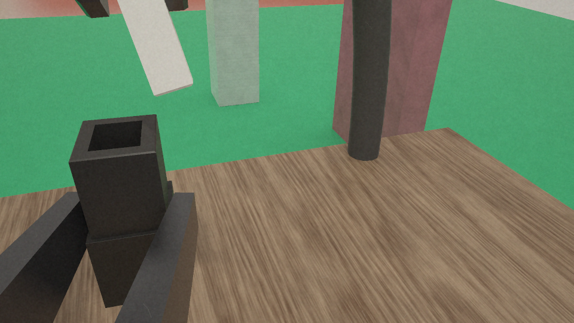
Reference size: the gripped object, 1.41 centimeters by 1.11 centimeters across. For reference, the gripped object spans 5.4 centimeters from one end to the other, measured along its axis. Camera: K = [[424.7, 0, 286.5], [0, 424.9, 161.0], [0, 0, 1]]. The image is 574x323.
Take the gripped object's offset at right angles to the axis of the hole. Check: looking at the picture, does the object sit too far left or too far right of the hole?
Too far right

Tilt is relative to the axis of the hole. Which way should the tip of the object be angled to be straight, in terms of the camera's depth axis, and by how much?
Away from the camera, 17°

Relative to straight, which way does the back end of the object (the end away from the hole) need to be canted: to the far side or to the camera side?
Camera side

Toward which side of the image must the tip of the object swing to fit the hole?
Left

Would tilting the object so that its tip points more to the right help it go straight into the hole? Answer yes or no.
no
